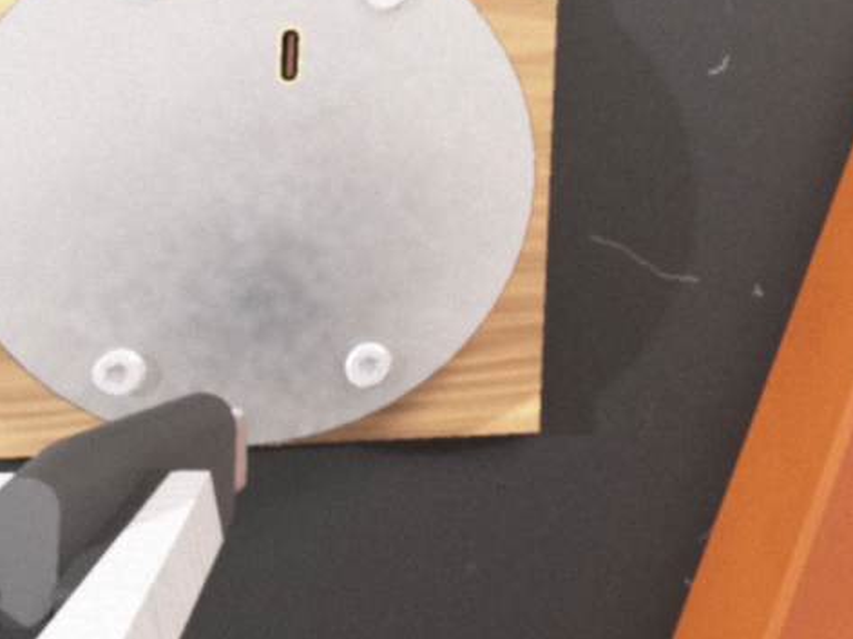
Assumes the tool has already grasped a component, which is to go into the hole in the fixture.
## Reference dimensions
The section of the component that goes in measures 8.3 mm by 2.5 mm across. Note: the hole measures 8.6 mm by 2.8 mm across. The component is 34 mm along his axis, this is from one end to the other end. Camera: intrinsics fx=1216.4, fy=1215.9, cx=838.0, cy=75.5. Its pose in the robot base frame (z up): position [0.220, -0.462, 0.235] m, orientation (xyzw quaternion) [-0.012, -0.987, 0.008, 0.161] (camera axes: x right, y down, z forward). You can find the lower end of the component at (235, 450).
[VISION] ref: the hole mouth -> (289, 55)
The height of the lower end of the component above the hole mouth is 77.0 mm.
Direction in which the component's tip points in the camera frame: [-0.02, 0.08, 1.00]
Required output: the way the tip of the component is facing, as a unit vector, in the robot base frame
[-0.29, 0.07, -0.95]
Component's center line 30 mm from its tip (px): (51, 538)
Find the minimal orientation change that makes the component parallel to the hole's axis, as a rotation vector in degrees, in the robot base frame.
[-4, -17, 0]
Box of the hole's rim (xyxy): [279, 28, 300, 81]
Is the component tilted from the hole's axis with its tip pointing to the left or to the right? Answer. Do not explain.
Right
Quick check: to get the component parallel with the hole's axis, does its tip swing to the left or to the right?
Left
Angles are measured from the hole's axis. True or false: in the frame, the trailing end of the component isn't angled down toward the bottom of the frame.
True
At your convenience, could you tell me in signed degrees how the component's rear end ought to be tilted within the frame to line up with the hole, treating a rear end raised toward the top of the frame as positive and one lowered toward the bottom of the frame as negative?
-4°
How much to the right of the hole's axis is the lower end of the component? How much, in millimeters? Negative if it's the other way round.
+3.1
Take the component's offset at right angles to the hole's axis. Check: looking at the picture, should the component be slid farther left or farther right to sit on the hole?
Farther left
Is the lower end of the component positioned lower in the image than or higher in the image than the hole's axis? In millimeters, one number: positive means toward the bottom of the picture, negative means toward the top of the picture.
+42.7
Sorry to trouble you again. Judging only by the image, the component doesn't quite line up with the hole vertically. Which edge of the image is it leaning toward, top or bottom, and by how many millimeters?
Bottom, 42.7 mm
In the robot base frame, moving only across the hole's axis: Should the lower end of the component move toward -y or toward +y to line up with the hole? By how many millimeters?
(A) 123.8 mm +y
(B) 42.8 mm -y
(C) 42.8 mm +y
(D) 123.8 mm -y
B
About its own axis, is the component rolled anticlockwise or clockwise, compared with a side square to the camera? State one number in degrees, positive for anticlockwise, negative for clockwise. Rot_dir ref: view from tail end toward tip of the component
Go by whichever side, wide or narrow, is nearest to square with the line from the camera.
-25
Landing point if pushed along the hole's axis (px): (308, 320)
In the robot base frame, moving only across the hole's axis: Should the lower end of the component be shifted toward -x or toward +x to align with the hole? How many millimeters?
+x, 2.0 mm
